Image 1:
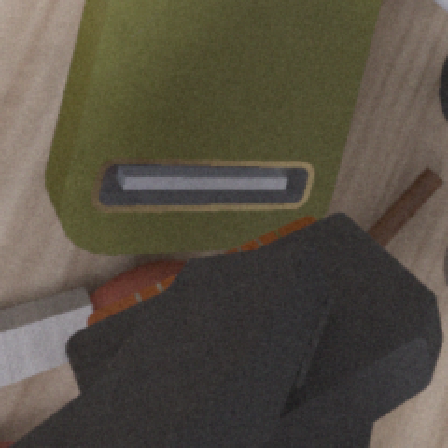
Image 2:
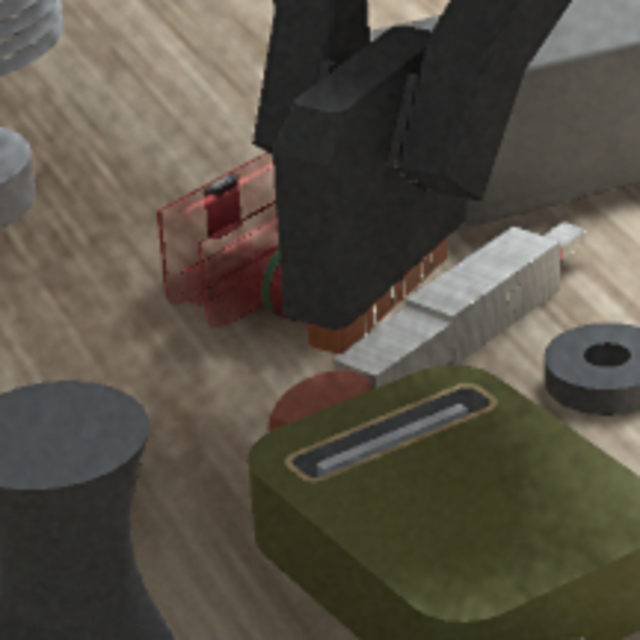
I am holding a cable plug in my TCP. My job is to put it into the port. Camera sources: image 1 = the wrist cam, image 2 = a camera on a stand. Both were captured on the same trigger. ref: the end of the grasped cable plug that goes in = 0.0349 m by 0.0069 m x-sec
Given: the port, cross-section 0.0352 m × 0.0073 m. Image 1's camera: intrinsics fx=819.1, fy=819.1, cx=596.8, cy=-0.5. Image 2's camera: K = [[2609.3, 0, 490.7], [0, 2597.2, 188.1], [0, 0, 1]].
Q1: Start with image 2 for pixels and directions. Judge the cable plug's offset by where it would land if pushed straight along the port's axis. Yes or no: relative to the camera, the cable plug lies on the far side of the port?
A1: Yes
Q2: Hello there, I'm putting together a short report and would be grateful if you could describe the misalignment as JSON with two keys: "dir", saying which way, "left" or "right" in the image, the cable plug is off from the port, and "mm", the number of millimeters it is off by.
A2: {"dir": "left", "mm": 0.9}
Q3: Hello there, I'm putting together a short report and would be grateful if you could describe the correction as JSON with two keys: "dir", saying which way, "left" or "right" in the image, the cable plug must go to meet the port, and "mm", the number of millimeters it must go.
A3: {"dir": "right", "mm": 0.9}
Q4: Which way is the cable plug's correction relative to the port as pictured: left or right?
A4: Right
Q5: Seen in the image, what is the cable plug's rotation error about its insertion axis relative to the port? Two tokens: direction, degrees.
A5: anticlockwise 26
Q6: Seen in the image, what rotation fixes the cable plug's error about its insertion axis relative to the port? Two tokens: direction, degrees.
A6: clockwise 26
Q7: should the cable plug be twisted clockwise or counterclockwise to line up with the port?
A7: clockwise
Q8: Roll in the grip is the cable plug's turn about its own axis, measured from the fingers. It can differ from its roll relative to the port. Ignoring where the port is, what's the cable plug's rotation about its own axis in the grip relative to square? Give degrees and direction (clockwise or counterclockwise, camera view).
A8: 5° clockwise
